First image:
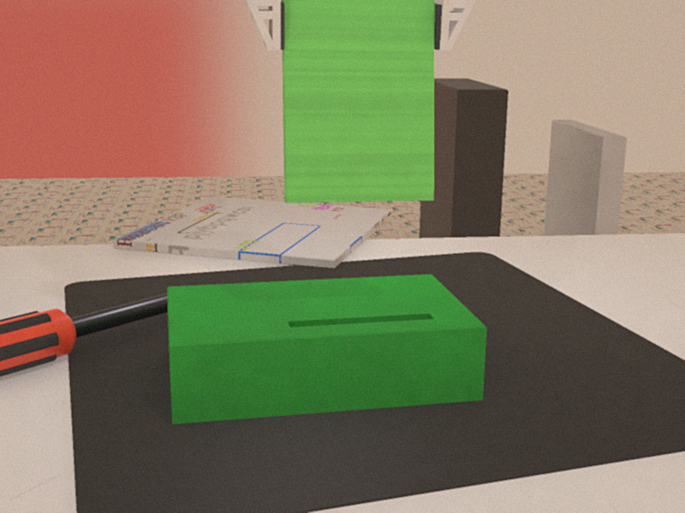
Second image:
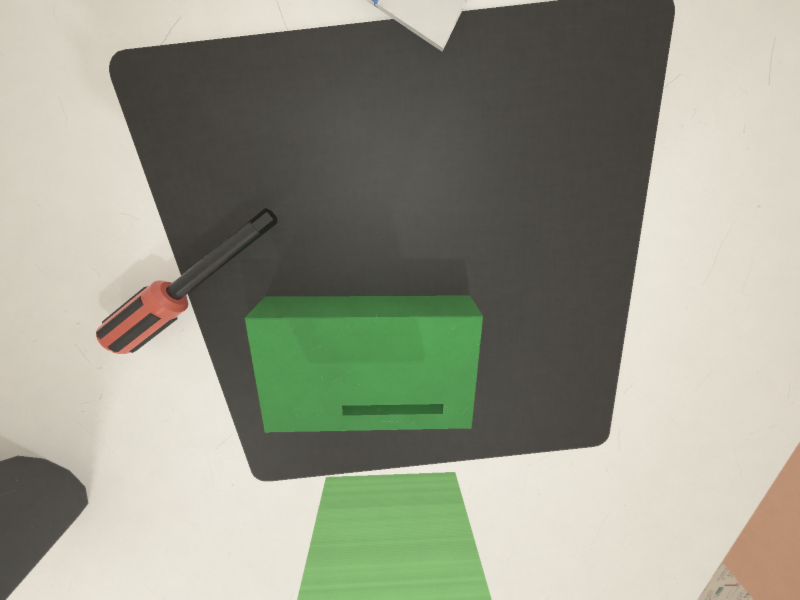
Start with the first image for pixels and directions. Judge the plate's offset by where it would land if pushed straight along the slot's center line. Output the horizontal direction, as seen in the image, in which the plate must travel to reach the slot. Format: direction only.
right
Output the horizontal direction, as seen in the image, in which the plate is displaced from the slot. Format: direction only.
left
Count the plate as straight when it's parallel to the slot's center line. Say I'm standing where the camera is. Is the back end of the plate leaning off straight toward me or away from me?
Away
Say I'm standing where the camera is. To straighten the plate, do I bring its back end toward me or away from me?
Toward
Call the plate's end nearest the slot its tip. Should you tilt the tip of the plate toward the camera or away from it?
away
